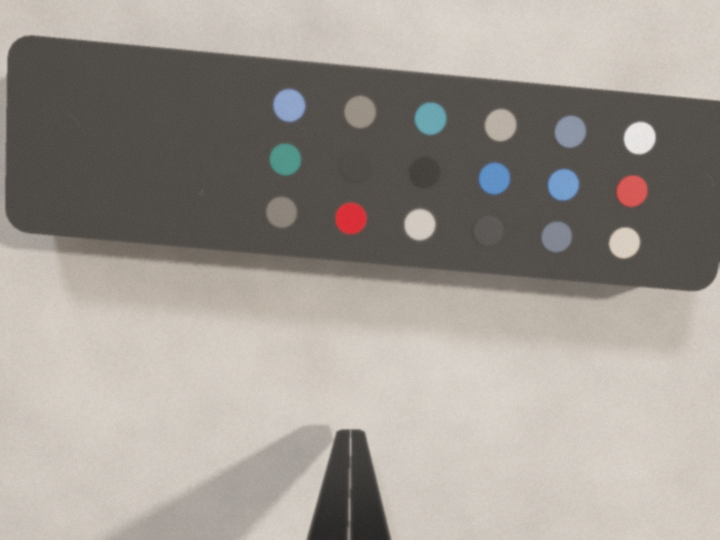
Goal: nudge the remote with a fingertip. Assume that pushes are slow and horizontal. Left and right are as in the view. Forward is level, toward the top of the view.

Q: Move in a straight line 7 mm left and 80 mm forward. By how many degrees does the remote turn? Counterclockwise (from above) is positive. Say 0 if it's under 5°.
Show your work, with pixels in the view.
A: The push goes from (350, 434) to (320, 116).
In the view, it goes mostly up.
The center of mass is at (371, 170).
The push's line passes left of the center of mass.
Pushing up, left of the center of mass, turns it clockwise.
Answer: -22
